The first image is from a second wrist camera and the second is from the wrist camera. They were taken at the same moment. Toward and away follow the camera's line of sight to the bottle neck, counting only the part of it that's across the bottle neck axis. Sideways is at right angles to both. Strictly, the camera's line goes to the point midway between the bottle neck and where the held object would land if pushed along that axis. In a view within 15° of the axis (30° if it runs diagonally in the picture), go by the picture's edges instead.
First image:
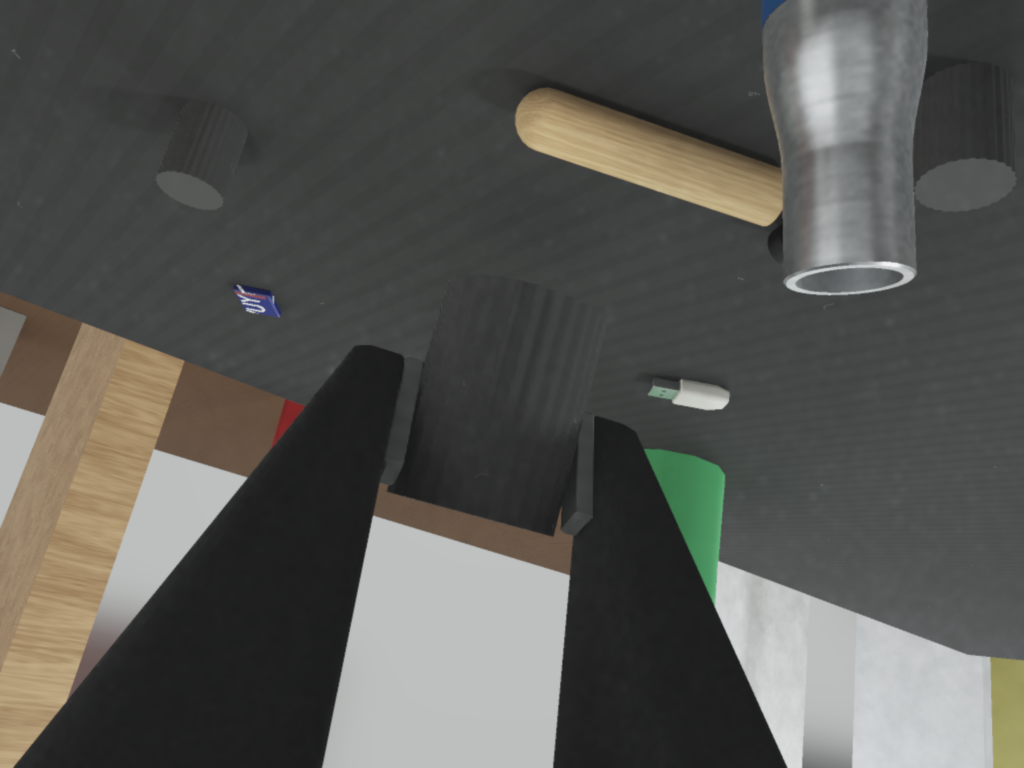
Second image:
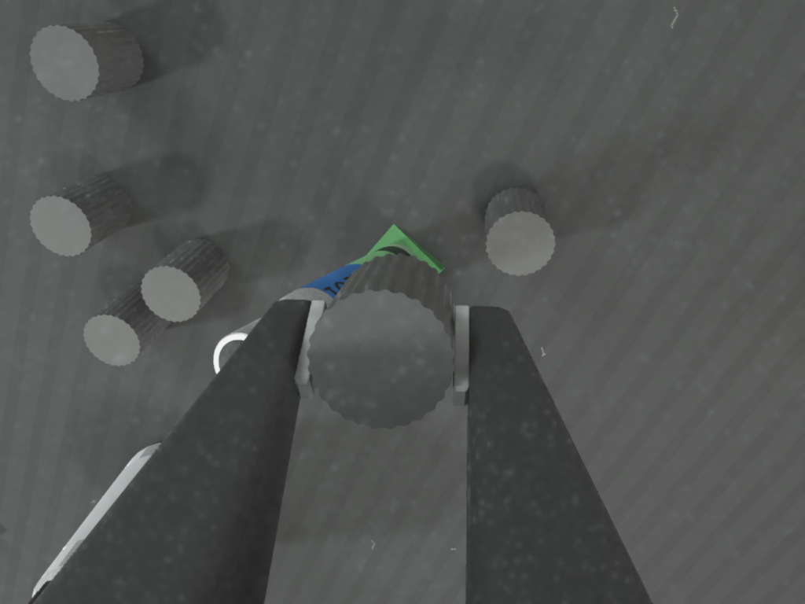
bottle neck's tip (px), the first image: [848, 280]
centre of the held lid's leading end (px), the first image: [526, 307]
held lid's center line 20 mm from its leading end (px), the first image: [480, 476]
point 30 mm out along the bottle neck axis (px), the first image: [855, 567]
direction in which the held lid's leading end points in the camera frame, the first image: [0.26, -0.95, 0.17]
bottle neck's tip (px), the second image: [242, 366]
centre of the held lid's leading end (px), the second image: [396, 309]
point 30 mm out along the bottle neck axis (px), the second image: [129, 437]
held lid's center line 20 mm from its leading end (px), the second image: [383, 350]
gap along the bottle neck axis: 2.4 mm
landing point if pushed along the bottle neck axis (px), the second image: [401, 305]
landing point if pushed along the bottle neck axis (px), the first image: [526, 286]
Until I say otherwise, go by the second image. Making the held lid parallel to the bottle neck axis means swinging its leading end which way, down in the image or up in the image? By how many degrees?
down, 8°
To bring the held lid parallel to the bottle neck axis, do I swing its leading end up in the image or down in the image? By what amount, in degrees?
down, 8°
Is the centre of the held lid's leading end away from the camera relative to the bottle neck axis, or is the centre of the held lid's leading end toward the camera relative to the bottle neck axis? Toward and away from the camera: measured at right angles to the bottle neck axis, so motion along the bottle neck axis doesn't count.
toward
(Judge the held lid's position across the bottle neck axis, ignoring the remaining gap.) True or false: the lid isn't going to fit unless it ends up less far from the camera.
False
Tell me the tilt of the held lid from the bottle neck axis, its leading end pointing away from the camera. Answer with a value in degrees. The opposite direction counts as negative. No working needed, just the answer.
+11
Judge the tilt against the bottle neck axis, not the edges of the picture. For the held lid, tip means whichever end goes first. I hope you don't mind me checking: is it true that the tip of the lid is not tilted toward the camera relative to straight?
Yes
